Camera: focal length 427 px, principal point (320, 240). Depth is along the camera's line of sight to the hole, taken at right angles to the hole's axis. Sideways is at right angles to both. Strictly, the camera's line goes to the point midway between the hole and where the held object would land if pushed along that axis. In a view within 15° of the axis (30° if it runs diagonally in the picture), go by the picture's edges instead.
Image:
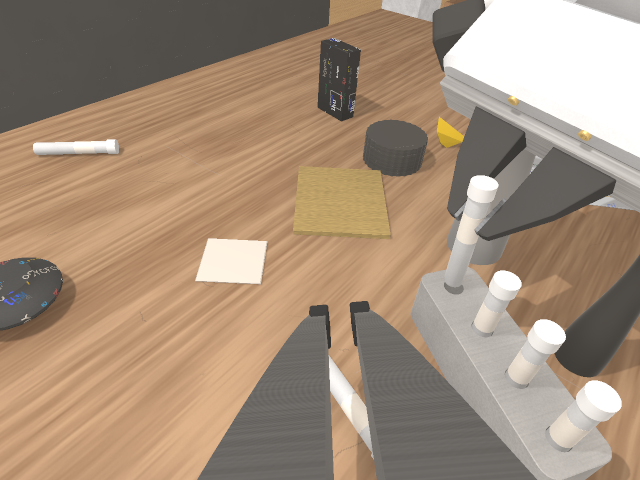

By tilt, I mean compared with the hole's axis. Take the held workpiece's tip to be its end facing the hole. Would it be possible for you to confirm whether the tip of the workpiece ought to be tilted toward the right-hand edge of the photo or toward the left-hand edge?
It ought to be tilted toward the left-hand edge.
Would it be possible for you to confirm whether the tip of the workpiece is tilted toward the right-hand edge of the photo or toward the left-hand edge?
It is tilted toward the right-hand edge.
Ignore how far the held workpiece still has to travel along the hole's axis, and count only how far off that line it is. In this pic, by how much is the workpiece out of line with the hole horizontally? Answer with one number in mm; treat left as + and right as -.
+1.5 mm
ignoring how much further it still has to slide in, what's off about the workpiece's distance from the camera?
it's too far
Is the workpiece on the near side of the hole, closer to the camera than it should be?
No
